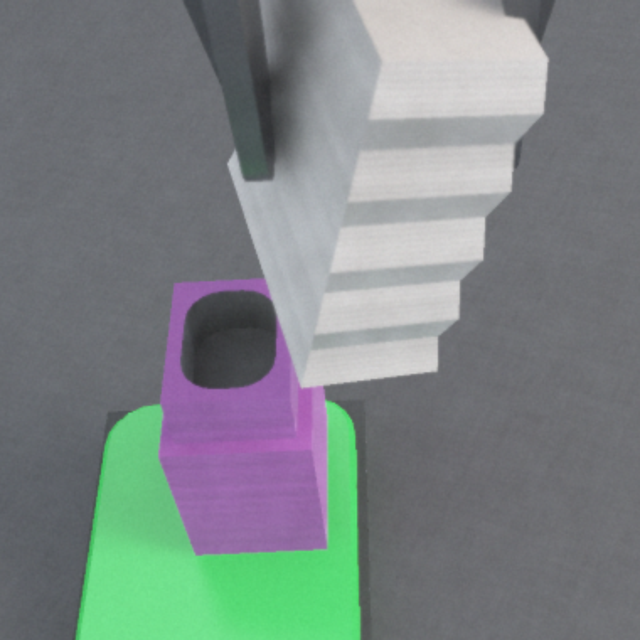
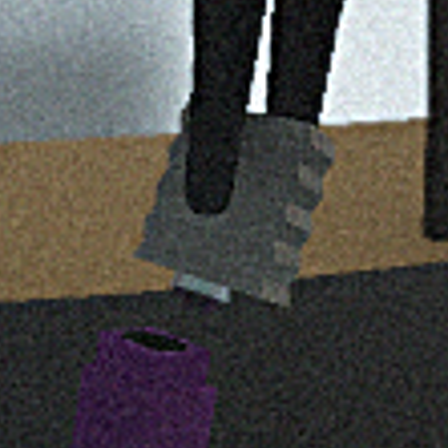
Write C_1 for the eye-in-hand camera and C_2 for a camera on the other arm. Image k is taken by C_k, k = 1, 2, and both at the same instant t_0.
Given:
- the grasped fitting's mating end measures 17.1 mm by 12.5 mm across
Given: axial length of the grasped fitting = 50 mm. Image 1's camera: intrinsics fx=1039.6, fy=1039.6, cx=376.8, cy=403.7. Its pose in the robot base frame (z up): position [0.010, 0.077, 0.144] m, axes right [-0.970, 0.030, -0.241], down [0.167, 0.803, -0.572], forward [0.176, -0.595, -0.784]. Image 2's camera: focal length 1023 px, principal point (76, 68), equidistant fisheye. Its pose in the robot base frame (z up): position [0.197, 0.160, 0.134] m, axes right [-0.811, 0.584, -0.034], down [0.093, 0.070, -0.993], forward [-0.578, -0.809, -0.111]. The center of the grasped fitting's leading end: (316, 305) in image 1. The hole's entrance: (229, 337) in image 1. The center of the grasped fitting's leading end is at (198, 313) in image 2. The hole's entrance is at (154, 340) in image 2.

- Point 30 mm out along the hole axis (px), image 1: (188, 164)
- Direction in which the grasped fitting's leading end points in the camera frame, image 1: [-0.21, 0.59, 0.78]
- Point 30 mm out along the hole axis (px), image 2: (173, 216)
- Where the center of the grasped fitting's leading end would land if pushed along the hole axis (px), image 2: (194, 338)
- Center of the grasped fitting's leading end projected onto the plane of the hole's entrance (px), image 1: (320, 337)
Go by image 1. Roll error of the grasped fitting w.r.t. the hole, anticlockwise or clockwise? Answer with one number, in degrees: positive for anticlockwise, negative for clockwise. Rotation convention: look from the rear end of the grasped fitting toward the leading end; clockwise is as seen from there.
16
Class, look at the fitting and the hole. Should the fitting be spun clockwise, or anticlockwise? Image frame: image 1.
clockwise
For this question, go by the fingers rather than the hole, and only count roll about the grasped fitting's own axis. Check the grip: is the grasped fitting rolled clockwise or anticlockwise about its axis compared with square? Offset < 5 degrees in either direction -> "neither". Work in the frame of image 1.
Anticlockwise
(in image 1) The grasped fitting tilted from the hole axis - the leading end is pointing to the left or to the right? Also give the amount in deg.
Left, 14 degrees
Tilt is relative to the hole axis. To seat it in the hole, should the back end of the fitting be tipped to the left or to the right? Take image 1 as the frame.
left
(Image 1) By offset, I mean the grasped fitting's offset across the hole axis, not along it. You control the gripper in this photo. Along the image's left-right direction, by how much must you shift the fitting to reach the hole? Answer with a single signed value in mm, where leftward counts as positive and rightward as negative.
+12 mm
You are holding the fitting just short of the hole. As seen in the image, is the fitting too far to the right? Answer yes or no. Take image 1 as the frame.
Yes
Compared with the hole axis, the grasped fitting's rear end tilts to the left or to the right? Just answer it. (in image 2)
Right
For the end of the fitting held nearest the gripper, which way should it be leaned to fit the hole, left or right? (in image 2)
left
